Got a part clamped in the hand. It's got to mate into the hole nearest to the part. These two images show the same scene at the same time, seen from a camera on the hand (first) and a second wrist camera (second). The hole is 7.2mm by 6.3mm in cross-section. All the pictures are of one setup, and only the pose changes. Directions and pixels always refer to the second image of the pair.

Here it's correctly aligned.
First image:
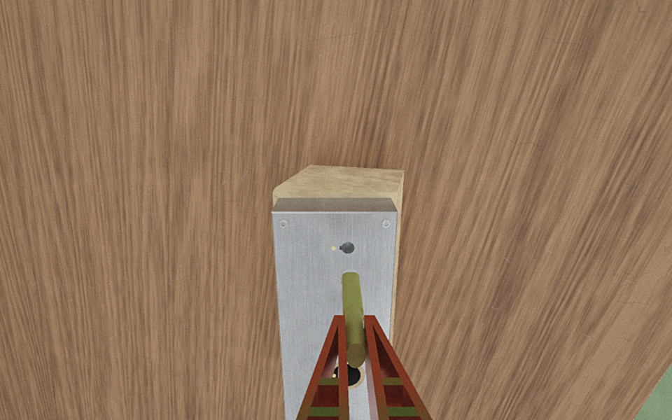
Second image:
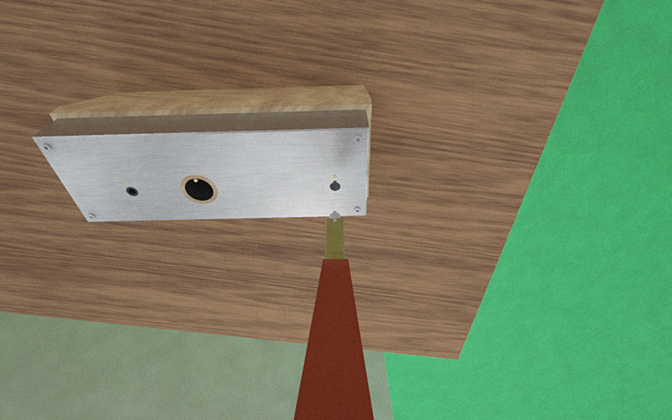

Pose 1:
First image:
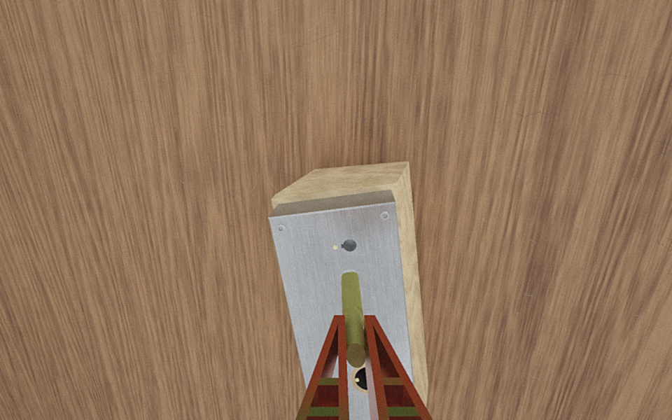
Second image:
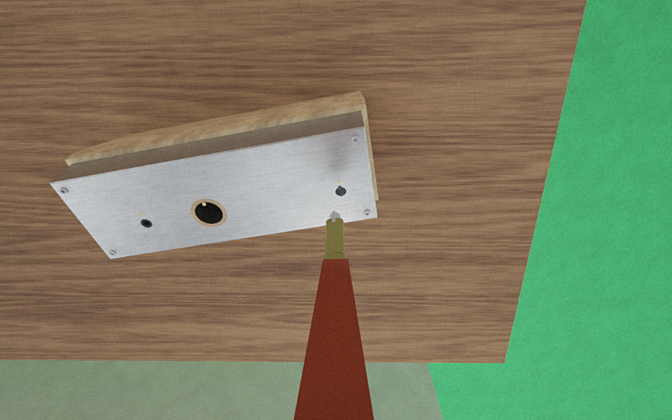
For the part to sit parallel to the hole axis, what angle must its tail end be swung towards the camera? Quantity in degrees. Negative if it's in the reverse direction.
3.4
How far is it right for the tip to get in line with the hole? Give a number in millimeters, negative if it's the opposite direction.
4
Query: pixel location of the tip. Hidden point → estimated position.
(335, 216)
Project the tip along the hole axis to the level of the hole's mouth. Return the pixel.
(334, 192)
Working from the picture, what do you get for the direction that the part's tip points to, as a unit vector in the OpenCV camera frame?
[0.00, -0.65, 0.76]

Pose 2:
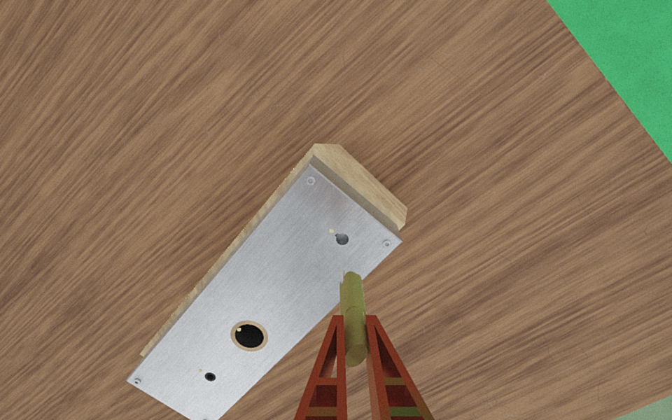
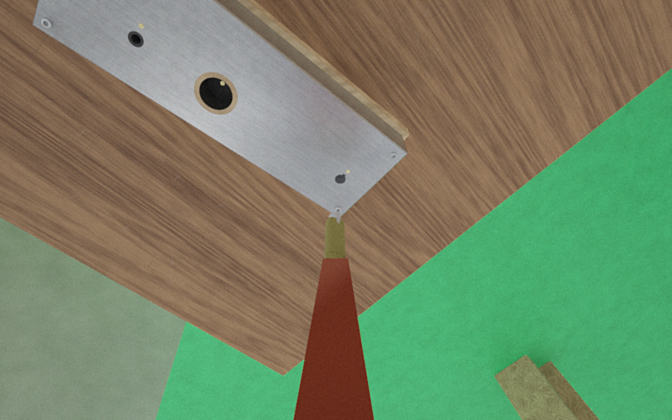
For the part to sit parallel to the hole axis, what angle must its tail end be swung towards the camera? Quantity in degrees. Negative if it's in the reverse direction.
2.1
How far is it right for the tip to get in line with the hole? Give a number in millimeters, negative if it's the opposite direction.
3
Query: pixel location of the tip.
(335, 216)
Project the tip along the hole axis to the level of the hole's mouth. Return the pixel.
(335, 184)
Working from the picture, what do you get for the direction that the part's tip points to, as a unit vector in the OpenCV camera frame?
[0.00, -0.65, 0.76]

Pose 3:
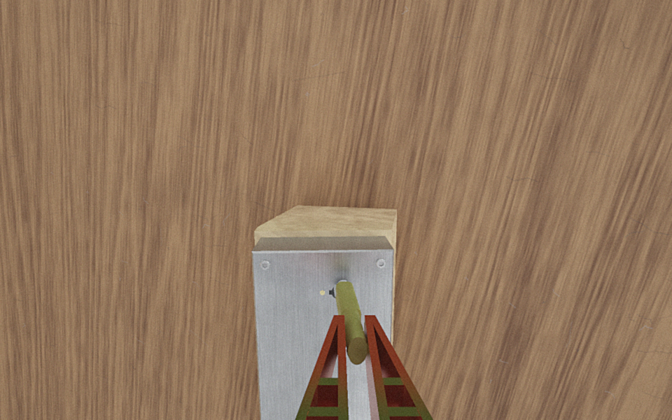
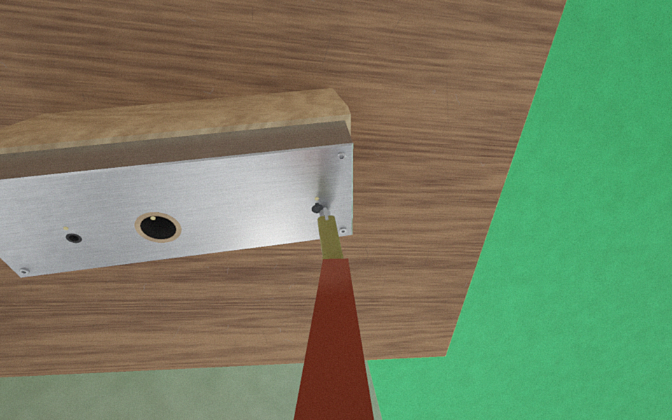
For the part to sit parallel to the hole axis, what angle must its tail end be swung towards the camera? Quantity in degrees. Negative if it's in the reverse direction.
2.3
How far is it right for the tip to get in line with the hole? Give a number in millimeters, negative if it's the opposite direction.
-3
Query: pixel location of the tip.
(324, 212)
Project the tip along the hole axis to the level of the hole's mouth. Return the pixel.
(324, 210)
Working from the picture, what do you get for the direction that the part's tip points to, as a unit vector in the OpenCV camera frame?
[-0.15, -0.69, 0.71]
